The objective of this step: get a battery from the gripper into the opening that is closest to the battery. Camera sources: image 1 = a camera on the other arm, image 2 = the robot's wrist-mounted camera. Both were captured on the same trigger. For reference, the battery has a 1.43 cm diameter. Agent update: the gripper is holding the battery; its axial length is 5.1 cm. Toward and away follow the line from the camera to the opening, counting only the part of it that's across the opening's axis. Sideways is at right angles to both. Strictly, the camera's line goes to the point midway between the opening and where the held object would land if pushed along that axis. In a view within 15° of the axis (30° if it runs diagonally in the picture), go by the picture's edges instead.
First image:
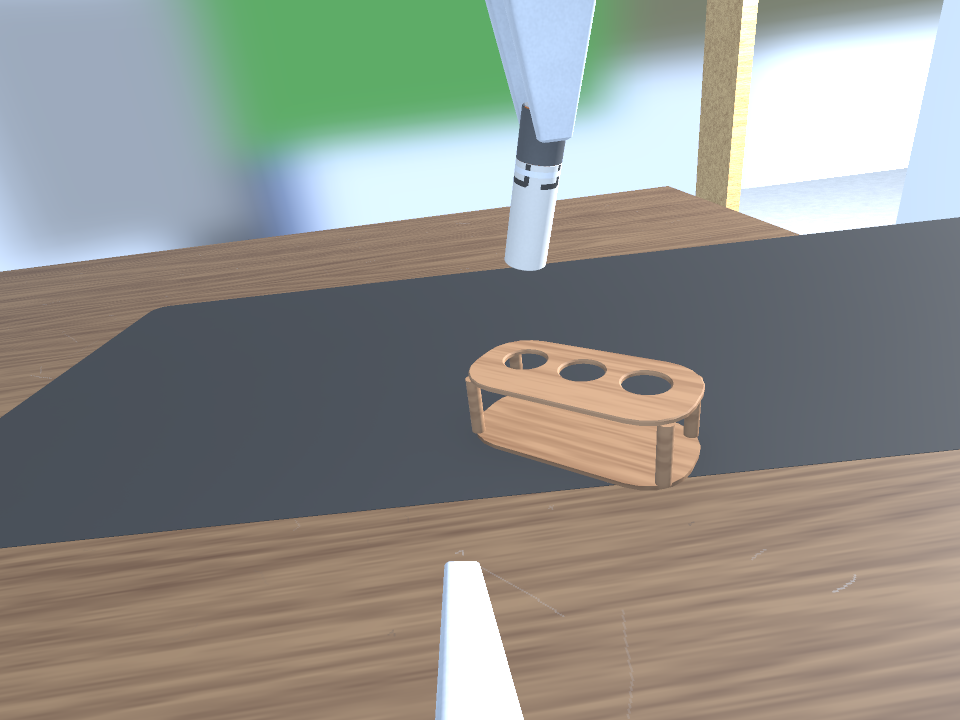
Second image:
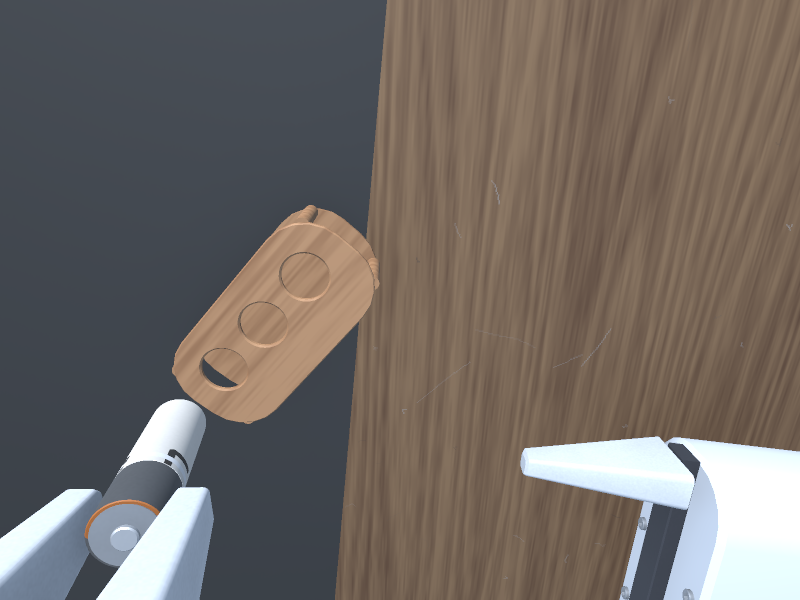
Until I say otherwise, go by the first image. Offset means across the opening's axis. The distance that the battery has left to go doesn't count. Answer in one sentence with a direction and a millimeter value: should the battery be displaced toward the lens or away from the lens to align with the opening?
It should be displaced 1.9 mm toward the lens.
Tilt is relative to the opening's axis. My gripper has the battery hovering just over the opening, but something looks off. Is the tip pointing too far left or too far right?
Too far left.
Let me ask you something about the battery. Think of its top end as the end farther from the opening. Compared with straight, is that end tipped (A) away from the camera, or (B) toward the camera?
B
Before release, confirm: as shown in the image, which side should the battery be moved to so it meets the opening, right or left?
Left
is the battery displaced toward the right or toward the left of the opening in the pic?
toward the right
